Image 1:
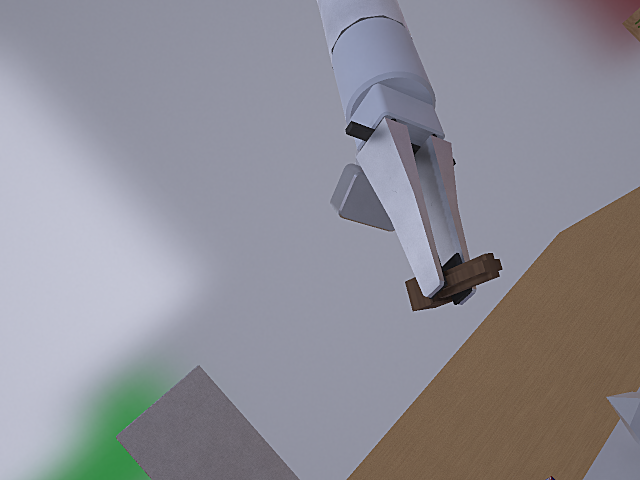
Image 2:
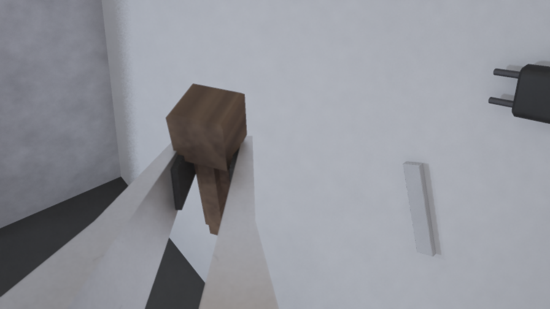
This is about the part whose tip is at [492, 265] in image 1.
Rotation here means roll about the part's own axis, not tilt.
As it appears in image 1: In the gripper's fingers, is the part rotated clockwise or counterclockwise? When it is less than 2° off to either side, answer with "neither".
counterclockwise
